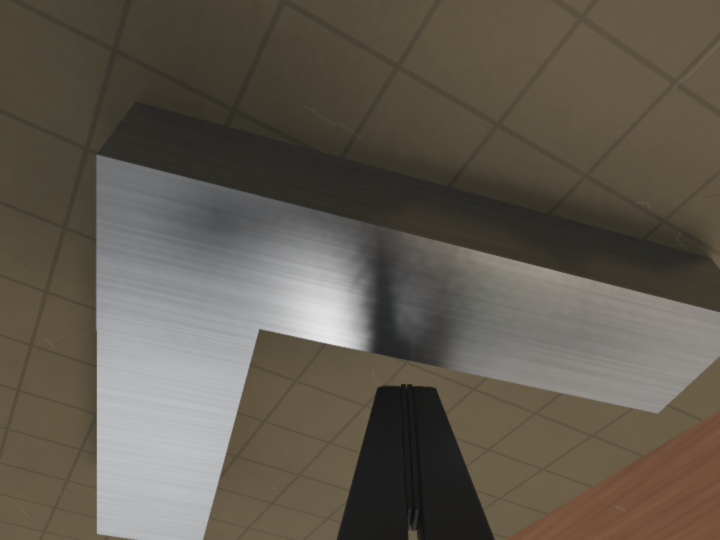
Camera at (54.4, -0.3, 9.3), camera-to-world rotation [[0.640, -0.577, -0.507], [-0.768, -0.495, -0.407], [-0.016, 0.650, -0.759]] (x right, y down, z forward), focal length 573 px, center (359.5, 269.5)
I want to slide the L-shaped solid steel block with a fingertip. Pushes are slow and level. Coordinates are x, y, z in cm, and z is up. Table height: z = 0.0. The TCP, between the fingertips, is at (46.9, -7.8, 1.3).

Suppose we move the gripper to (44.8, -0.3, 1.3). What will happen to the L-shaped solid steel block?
It slides along with almost no turn.

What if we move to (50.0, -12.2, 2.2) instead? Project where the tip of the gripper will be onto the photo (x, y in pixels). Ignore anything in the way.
(651, 445)
